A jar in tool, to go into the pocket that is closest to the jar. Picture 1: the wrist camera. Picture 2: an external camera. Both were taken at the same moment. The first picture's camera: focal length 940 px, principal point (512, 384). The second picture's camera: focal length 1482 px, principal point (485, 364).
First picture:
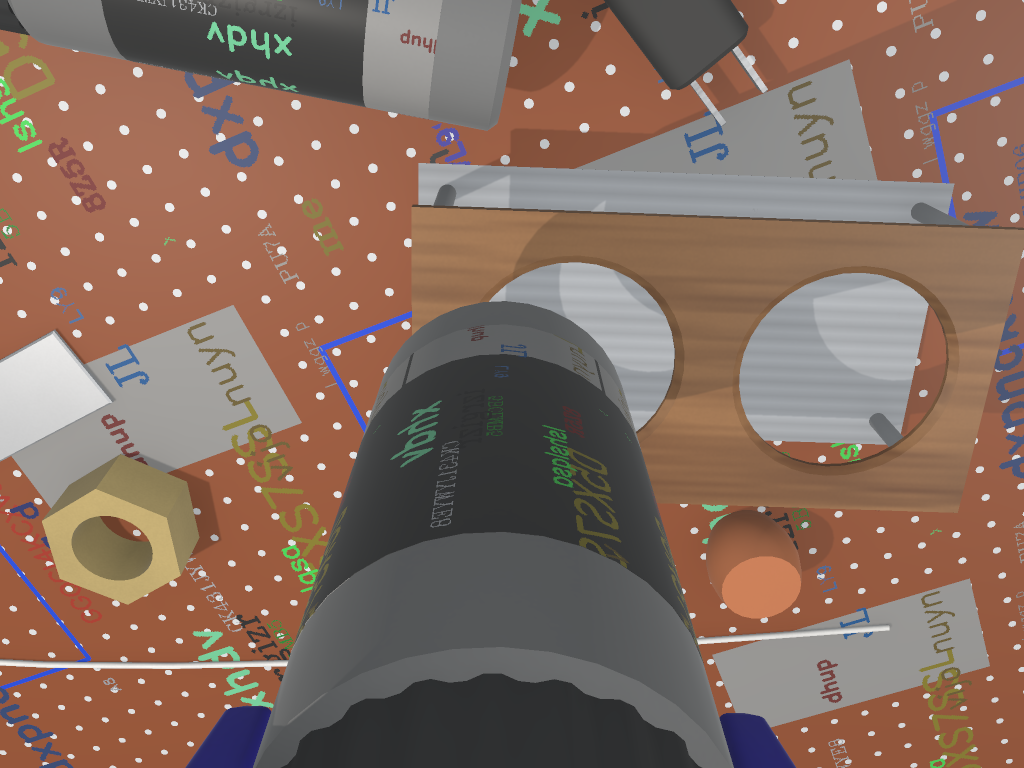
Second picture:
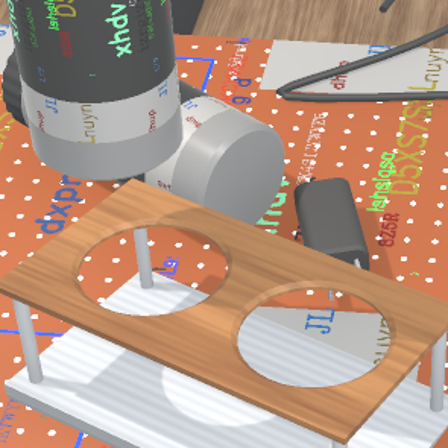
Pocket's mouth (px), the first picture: (571, 366)
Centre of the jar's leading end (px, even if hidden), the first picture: (501, 416)
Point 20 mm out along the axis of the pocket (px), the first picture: (576, 397)
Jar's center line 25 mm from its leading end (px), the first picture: (500, 474)
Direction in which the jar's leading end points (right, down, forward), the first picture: [0.00, -0.38, 0.93]
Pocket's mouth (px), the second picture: (152, 265)
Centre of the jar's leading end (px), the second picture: (109, 141)
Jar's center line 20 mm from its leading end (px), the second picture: (102, 90)
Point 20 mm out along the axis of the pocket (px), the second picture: (146, 219)
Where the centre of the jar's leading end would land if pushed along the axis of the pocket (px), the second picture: (123, 242)
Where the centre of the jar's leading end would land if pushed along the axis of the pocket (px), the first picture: (502, 344)

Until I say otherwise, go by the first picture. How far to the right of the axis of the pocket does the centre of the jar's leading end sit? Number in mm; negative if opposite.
-16

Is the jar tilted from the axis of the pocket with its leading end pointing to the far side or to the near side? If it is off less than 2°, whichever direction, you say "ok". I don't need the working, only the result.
ok

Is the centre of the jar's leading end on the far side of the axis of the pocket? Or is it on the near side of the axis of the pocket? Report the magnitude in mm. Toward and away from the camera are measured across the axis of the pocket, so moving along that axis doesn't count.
7 mm to the near side

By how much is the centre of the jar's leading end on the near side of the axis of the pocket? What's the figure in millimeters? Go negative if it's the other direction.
+7

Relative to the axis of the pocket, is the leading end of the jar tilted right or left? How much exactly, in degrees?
0°

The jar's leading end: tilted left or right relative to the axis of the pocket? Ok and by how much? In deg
0°
